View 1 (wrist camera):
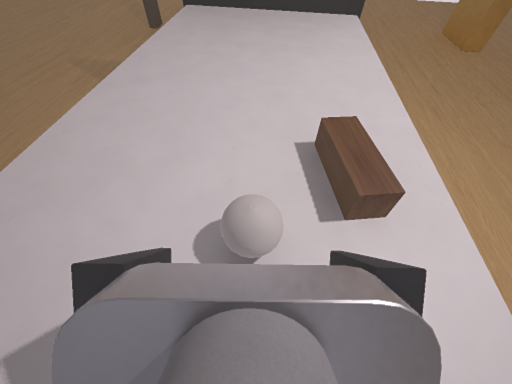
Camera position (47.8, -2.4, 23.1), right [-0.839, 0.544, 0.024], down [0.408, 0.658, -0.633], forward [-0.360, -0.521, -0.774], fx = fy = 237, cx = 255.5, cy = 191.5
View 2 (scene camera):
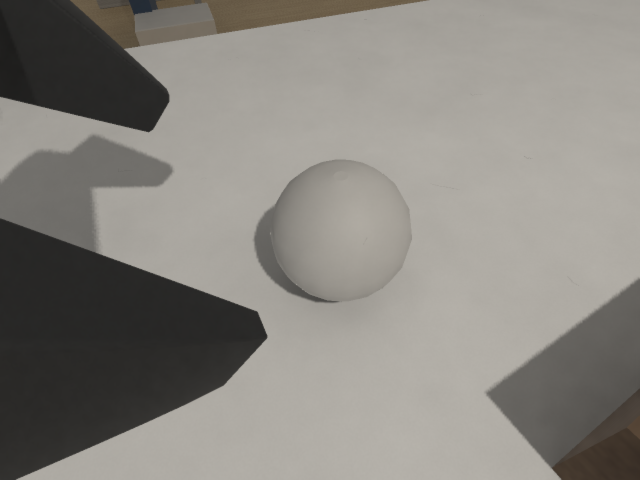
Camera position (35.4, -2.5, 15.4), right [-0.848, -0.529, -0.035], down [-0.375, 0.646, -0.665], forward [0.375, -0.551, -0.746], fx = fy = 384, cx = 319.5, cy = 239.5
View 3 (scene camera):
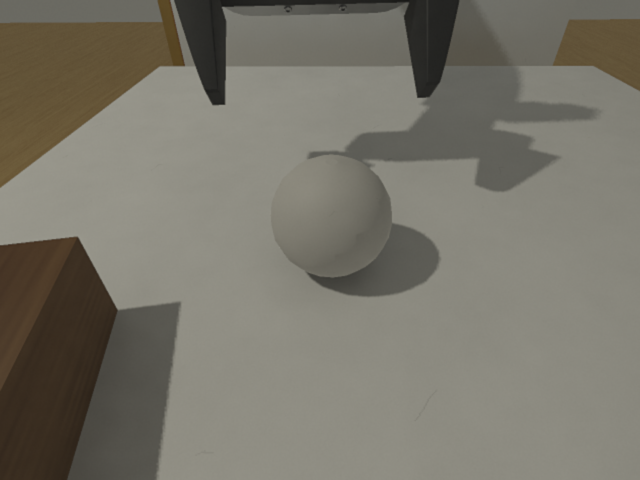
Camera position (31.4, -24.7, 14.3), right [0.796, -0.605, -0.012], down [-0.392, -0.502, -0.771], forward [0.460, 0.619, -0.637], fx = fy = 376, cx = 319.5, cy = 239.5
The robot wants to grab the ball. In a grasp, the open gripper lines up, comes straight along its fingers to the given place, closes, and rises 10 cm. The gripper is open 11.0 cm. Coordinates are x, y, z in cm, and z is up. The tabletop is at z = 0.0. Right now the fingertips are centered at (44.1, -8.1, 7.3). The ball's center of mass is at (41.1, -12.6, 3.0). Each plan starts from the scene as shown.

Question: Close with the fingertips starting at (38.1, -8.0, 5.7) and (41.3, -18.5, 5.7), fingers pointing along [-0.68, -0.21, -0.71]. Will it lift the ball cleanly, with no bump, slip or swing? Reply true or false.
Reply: false

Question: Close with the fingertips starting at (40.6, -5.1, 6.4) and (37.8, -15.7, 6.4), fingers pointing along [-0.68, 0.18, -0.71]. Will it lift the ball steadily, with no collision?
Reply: No

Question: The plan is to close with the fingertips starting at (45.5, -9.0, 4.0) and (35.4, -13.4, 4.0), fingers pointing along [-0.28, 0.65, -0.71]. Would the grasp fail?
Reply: No
